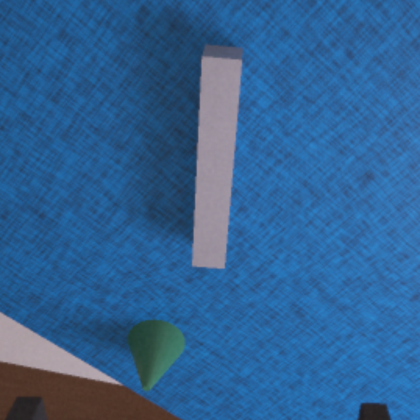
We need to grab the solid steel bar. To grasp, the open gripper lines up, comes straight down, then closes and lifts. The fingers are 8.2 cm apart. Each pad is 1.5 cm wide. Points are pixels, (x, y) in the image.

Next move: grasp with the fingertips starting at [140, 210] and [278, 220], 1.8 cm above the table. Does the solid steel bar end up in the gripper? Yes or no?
Yes
